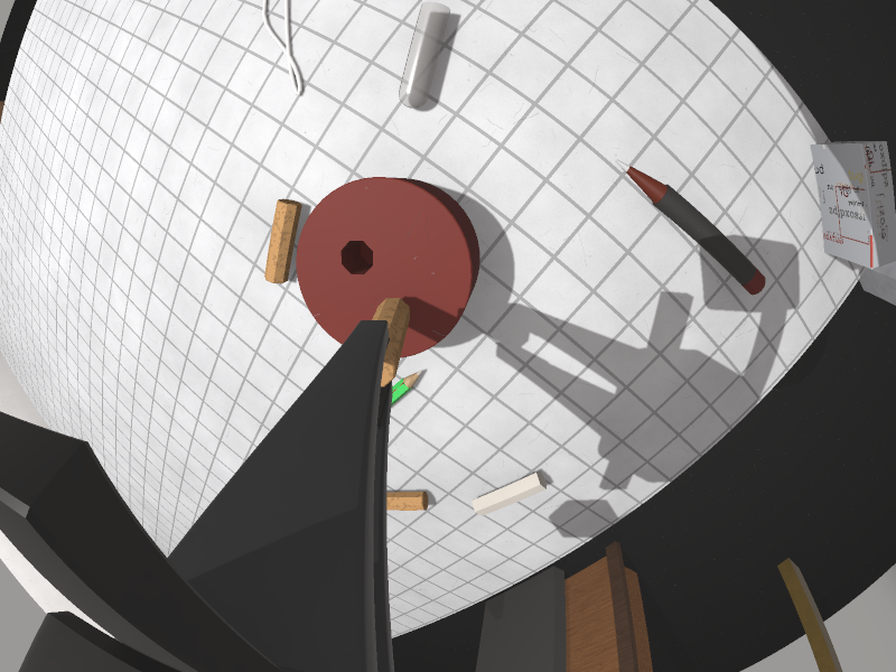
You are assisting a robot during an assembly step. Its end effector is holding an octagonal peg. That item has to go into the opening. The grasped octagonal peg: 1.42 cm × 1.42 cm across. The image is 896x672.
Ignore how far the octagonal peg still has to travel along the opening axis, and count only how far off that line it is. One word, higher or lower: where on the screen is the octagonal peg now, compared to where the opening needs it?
lower
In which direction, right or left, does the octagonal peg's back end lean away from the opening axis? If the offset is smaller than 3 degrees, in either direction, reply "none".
right
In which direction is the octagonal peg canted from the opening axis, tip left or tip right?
left
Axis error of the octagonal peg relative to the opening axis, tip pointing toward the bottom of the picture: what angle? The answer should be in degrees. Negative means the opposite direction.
-5
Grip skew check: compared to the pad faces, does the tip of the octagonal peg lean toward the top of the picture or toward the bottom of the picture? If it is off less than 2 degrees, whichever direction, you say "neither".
neither
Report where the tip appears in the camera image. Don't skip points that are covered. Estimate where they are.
(394, 312)
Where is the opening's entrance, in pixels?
(356, 257)
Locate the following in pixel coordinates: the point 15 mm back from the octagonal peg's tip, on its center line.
(389, 326)
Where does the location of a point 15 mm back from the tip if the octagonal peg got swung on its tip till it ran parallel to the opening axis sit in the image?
(383, 323)
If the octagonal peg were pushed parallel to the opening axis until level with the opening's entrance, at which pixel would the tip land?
(399, 306)
